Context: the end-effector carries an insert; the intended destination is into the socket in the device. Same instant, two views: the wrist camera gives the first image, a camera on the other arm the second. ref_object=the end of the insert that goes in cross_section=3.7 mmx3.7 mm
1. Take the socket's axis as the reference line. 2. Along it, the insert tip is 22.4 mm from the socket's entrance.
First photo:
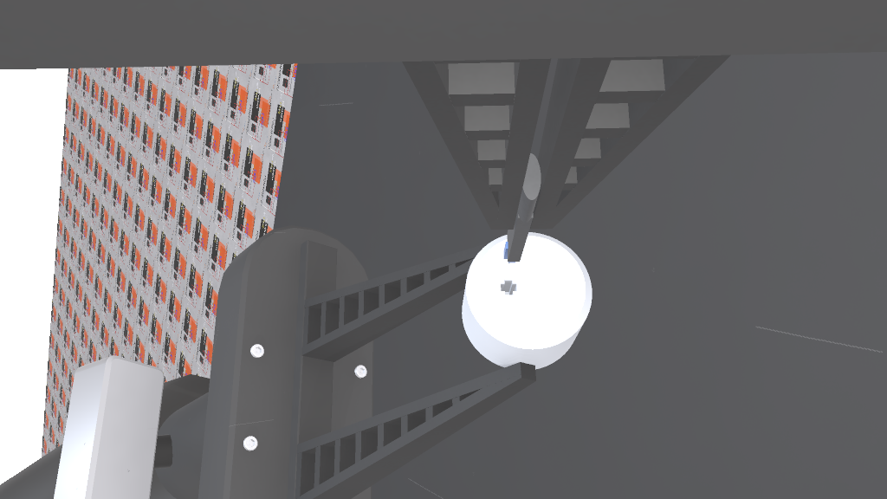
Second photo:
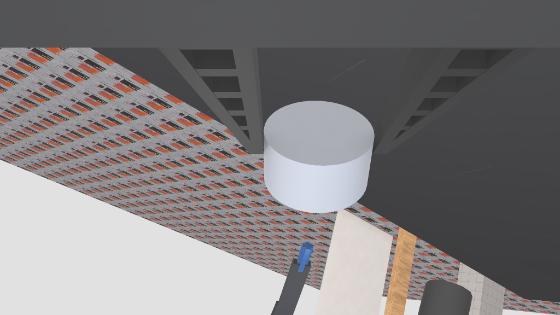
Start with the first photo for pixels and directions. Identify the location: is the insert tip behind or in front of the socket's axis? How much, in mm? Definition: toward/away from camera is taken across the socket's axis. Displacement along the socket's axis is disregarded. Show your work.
The first photo: leading end at [511, 255], socket at [508, 287]
The second photo: leading end at [308, 245], socket at [314, 193]
Let g be the gap along the axis, d the offset away from the first photo's camera, and s the offset to the right in the first photo
s ≈ -1.4 mm
In the first photo it looks 7.3 mm out along the axis: 0.4 g + 0.92 d + 0.01 s = 7.3
In the second photo it looks 17.9 mm out along the axis: 0.74 g - 0.26 d - 0.62 s = 17.9
Solving: g = 22.4 mm, d = -1.8 mm
So: in front, 1.8 mm
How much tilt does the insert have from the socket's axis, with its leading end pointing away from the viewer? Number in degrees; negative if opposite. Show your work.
If it were straight, the insert would be seen about 25° from end-on
It's seen about 13° from end-on
Its rear end leans 25 - 13 = 12° toward the viewer, so its leading end points away from the viewer
So: 12
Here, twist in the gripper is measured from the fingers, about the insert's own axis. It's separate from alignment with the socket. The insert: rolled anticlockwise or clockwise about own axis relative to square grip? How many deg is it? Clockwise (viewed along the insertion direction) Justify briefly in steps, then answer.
Across its leading end, its midline runs from [503, 255] to [519, 255]
Square in the fingers, that would run from [503, 255] to [519, 255]
So it's rolled about 0°
So: 0 deg
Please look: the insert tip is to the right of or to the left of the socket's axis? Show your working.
Leading end at [511, 255], socket at [508, 287]
Gap along the axis ≈ 22.4 mm
Pushed straight in, it lands at [501, 291]
Its miss has a component of 5.5 px to the left
Scale that way ≈ 3.88 px/mm
Offset = 5.5 / 3.88 = 1.4 mm
So: left
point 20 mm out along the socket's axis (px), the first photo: [517, 255]
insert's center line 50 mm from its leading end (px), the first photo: [526, 195]
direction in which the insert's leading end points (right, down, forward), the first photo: [0.02, 0.22, 0.98]
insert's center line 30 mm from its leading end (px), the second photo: [287, 303]
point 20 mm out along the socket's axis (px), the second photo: [311, 236]
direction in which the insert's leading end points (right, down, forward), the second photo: [0.23, -0.80, -0.55]
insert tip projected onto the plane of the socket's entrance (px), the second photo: [311, 197]
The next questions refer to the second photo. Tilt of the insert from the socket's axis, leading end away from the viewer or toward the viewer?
away
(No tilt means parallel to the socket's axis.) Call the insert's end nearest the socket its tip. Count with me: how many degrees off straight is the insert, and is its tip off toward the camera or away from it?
5 degrees, away from the camera.
